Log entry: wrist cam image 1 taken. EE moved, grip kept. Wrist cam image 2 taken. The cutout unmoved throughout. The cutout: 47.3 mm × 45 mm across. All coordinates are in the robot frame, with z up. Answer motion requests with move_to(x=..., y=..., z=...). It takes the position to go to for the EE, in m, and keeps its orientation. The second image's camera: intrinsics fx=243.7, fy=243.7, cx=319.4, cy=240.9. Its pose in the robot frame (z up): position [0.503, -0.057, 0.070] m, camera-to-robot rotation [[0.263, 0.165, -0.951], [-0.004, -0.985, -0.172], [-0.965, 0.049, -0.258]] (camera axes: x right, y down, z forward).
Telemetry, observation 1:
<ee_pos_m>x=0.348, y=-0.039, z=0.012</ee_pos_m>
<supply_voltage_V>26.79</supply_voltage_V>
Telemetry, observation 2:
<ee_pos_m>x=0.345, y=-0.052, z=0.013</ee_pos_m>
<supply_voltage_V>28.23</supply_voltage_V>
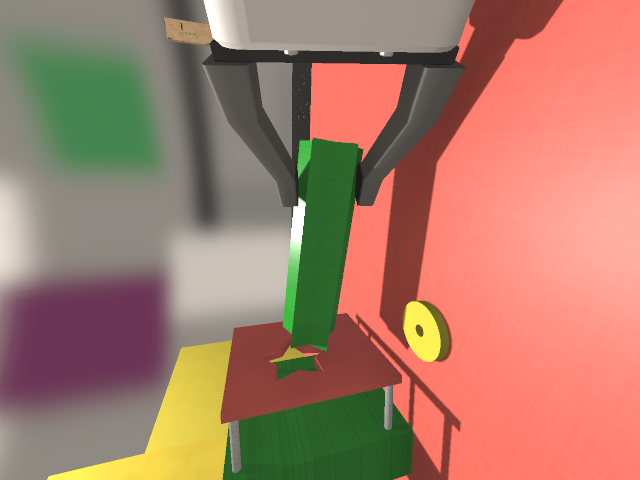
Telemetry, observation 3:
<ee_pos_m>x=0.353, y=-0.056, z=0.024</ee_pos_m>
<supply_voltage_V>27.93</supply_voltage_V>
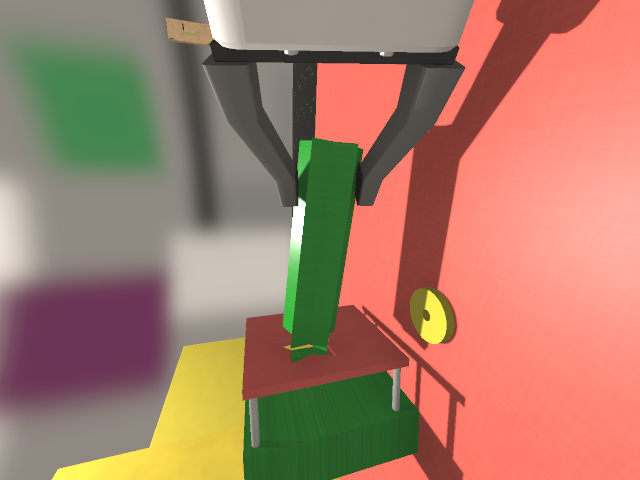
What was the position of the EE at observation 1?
x=0.348, y=-0.039, z=0.012
